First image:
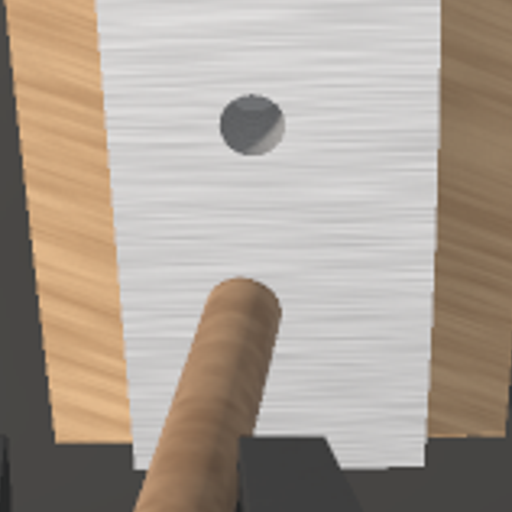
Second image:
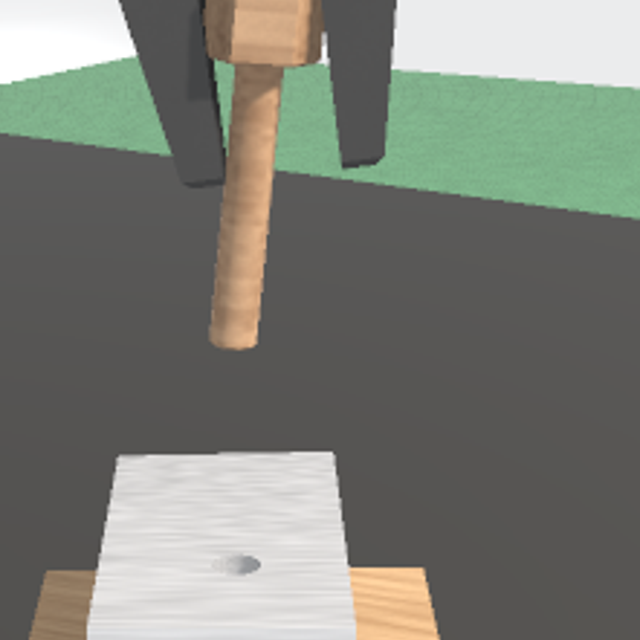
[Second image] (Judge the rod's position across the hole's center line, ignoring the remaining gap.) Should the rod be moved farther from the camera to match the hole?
No
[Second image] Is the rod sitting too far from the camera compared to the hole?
Yes
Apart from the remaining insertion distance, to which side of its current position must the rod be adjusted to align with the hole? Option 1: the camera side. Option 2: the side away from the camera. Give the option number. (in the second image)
1
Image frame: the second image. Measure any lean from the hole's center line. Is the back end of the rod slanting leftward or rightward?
It slants rightward.
